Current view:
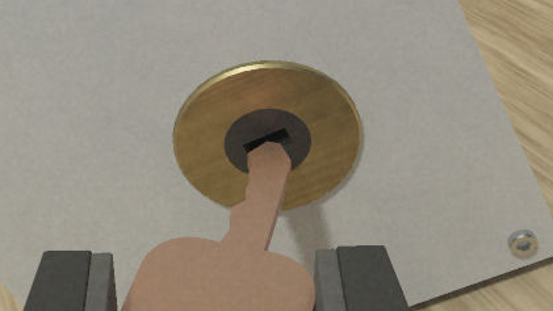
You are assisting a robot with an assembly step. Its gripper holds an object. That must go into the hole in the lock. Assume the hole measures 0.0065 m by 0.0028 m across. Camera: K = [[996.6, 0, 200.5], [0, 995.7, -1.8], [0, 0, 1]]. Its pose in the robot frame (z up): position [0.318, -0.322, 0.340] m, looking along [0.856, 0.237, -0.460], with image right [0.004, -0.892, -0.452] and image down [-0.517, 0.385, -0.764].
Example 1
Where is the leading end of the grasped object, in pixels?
(273, 149)
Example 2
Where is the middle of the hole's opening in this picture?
(267, 143)
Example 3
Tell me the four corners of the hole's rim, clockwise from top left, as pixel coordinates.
(242, 144), (284, 127), (293, 142), (250, 158)
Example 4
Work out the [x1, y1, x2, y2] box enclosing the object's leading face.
[267, 141, 280, 157]
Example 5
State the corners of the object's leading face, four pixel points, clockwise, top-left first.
(267, 141), (280, 143), (280, 157), (267, 154)
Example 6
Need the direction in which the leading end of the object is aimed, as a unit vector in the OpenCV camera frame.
[0.28, -0.54, 0.79]
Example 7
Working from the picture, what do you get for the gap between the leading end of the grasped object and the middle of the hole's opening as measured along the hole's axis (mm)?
2
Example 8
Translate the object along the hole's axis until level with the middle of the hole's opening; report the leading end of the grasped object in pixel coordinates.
(272, 140)
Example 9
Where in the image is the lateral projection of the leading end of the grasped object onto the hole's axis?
(268, 152)
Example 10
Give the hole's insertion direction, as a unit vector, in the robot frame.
[1.00, 0.02, 0.00]
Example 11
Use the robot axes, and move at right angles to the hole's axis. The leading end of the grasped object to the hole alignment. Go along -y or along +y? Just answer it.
+y
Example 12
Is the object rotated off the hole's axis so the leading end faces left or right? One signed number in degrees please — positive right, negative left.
17
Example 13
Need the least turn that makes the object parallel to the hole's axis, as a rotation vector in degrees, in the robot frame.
[0, -4, 17]
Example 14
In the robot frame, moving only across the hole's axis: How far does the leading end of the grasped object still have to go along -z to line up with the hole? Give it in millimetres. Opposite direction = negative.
0
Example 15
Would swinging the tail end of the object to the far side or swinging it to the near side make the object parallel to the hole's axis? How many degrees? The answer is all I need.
2 degrees to the near side
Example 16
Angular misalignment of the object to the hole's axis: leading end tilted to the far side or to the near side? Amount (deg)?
2 degrees to the near side
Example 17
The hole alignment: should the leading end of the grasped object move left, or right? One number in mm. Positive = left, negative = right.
1
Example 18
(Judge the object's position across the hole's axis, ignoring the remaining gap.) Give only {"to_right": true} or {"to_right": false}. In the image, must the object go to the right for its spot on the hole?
{"to_right": false}
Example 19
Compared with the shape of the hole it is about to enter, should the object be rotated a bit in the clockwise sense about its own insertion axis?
No
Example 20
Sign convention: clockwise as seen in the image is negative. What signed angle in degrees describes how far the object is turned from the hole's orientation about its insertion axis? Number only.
-26
